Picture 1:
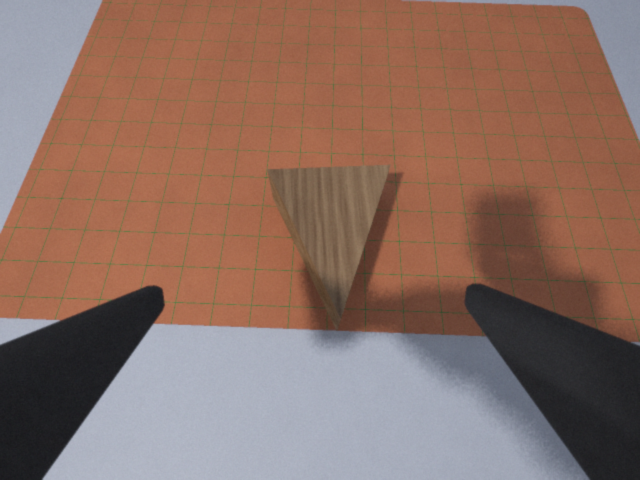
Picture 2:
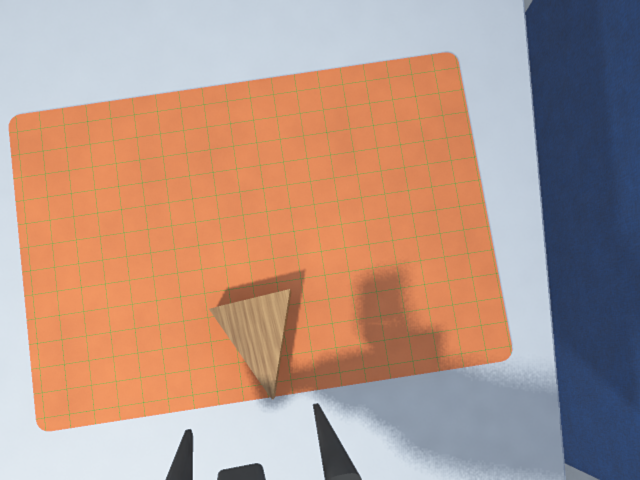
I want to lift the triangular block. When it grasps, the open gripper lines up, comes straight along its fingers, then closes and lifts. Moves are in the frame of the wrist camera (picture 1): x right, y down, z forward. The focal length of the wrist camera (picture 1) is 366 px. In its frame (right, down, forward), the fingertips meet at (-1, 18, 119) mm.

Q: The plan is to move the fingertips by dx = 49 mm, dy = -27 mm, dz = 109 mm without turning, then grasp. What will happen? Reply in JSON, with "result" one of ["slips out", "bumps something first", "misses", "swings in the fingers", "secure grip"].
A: {"result": "bumps something first"}

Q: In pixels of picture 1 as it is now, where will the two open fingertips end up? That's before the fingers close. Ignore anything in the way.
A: (317, 227) and (473, 226)

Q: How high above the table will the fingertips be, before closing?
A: 18 mm

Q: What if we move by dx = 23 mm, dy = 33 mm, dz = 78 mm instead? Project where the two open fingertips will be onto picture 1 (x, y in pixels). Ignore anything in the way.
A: (269, 336) and (451, 334)

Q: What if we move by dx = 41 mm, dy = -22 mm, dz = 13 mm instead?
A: (294, 231) and (565, 230)

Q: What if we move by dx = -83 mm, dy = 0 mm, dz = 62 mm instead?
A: (49, 277) and (248, 276)

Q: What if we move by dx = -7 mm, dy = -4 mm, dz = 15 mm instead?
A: (161, 281) and (429, 279)

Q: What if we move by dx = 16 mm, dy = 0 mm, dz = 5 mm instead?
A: (216, 295) and (506, 293)

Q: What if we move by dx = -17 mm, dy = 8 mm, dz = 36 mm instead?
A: (160, 303) and (392, 302)
